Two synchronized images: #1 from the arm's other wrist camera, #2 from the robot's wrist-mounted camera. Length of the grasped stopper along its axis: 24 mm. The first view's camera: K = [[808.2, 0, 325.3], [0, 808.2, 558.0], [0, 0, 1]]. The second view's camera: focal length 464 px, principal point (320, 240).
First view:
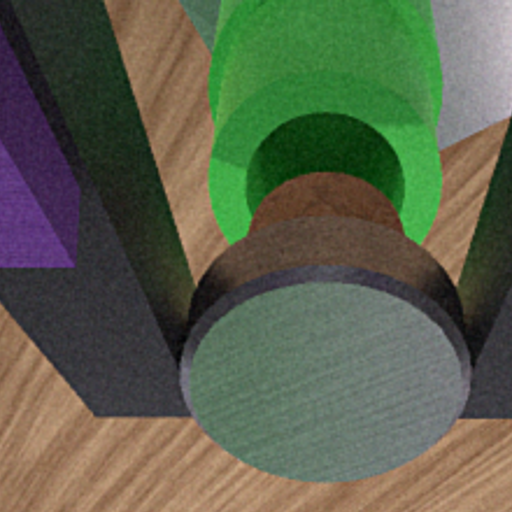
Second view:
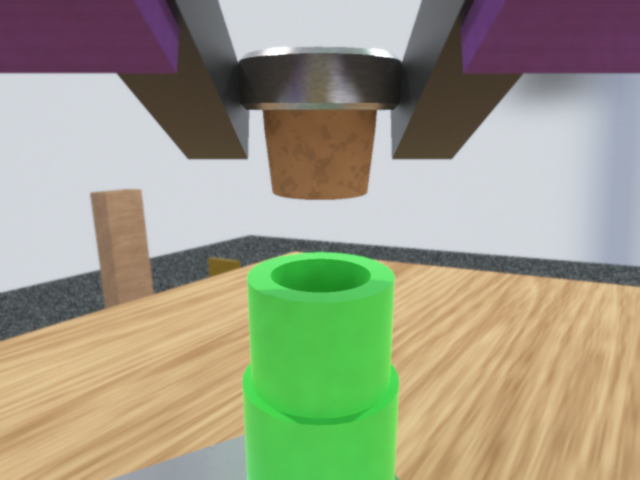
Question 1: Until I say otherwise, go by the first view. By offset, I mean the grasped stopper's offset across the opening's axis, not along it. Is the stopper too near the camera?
Yes
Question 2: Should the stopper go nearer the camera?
No
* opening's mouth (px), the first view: (325, 193)
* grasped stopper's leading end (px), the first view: (326, 247)
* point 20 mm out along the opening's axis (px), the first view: (324, 289)
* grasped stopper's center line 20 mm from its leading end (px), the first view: (325, 366)
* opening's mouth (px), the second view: (320, 273)
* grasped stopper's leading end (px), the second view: (319, 191)
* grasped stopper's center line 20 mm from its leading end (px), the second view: (319, 81)
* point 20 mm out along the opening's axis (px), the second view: (320, 179)
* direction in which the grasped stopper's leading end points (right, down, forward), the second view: [0.00, 0.96, 0.26]
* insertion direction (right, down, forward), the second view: [0.00, 0.96, 0.26]
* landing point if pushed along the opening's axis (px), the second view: (319, 281)
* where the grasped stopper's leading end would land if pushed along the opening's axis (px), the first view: (326, 160)
